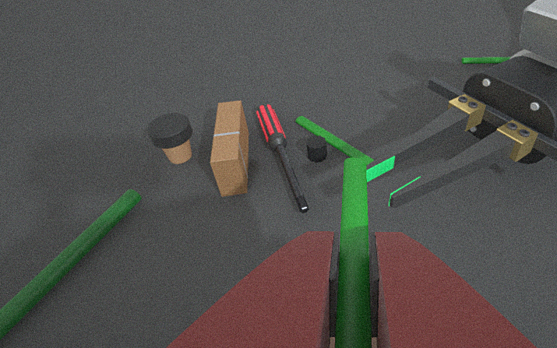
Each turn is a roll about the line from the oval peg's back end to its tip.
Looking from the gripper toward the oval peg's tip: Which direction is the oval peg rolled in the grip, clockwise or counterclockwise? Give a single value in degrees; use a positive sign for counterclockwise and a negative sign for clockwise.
-17
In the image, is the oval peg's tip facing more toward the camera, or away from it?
Away
